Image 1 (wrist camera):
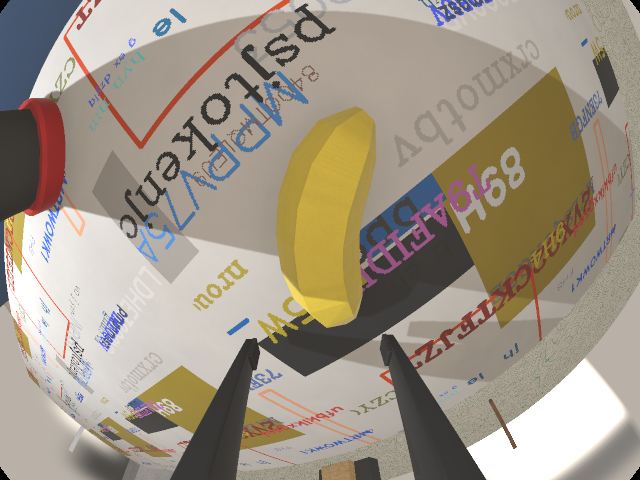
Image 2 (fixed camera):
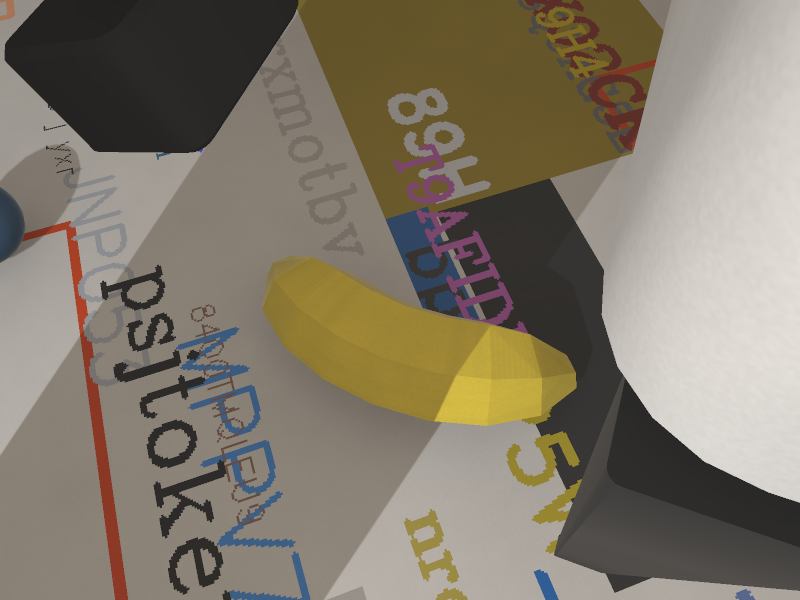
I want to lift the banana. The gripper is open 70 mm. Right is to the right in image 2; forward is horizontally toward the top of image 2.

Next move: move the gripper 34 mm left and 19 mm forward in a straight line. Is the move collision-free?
Yes
